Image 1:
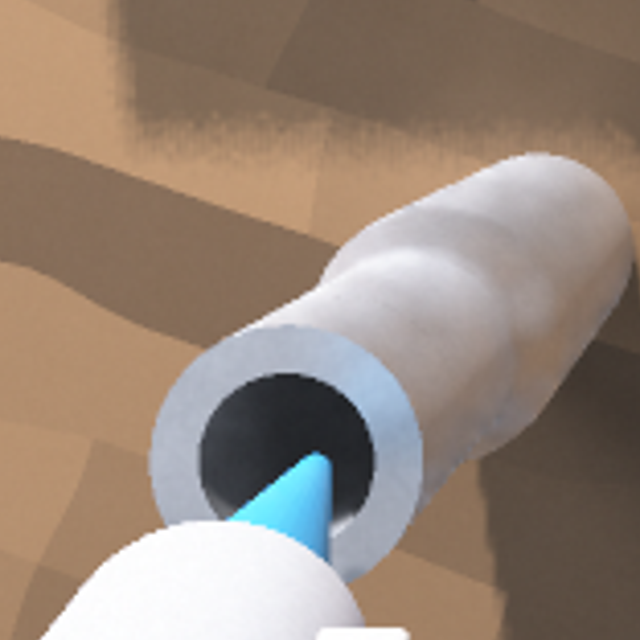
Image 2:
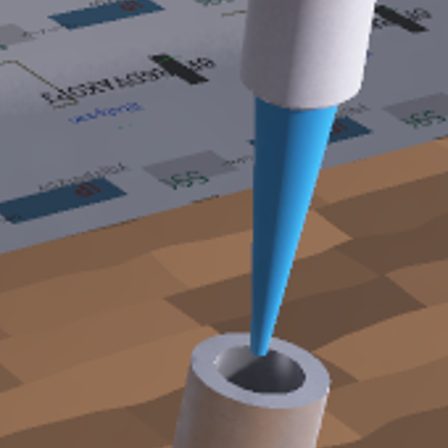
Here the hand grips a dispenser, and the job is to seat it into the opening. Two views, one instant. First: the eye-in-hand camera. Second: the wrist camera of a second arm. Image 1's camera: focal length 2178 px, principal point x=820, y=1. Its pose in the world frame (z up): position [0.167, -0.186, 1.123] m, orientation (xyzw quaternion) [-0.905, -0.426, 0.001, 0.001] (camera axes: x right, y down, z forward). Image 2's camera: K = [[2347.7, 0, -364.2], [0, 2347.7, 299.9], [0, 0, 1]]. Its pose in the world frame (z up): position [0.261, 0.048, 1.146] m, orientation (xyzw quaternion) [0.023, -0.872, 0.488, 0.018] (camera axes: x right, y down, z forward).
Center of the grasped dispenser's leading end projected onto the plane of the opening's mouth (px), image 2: x=252, y=379
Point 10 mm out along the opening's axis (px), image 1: x=250, y=492
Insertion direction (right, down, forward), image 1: [0.00, 0.00, 1.00]
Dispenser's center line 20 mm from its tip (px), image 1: x=278, y=544
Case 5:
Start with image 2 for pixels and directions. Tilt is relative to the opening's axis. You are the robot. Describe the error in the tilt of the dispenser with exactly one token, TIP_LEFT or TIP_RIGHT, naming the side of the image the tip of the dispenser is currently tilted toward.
TIP_RIGHT
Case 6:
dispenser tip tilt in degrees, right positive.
3.4
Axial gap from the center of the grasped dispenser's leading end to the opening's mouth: 0.48 cm
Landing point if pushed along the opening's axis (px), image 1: x=331, y=455
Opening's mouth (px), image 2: x=260, y=369
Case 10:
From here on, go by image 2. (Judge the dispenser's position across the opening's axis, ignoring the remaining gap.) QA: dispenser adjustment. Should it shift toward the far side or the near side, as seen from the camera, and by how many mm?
Far side, 3.1 mm
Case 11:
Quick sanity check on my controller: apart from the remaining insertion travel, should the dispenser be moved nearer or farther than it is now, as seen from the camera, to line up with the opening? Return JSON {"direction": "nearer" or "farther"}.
{"direction": "farther"}
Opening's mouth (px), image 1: x=286, y=461
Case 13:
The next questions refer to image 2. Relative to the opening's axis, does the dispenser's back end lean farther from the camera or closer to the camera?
Closer
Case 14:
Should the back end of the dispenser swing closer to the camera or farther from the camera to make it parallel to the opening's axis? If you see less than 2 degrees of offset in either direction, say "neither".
Farther
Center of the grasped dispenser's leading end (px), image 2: x=258, y=351
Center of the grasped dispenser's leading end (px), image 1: x=315, y=470
